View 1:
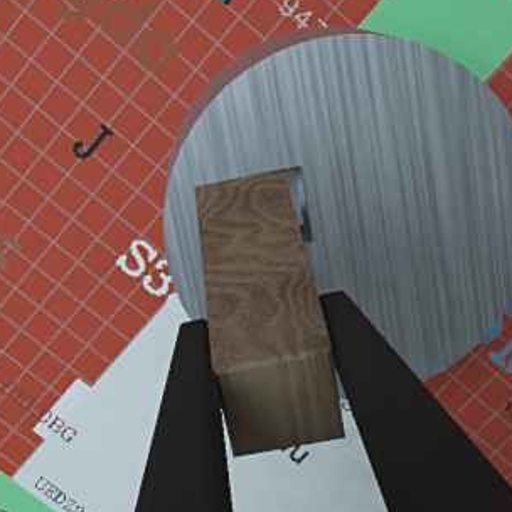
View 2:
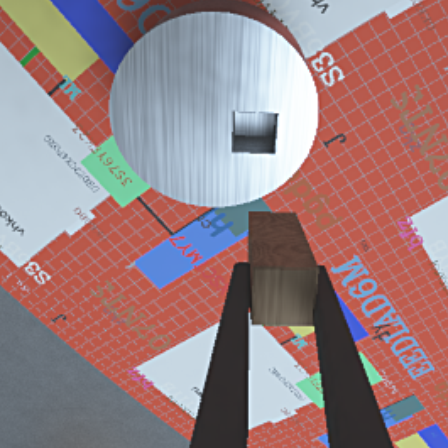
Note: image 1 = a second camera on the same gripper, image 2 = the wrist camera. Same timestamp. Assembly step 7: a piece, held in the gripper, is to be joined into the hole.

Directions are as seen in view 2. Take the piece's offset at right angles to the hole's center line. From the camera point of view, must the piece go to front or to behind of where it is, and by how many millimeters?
To front, 15.7 mm

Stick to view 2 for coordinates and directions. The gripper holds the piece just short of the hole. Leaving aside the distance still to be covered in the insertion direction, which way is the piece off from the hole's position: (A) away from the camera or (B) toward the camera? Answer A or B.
A

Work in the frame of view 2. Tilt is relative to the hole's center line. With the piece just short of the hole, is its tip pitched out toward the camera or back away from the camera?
Back away from the camera

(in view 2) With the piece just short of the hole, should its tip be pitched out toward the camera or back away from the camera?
Out toward the camera

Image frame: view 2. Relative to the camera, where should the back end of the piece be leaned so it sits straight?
Away from the camera

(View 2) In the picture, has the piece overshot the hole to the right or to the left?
It has overshot to the right.

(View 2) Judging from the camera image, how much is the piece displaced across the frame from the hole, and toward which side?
6.4 mm toward the right

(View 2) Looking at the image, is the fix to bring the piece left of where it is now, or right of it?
The fix is to bring it left.

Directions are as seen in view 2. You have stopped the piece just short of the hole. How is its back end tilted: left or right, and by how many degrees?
Right, 2°
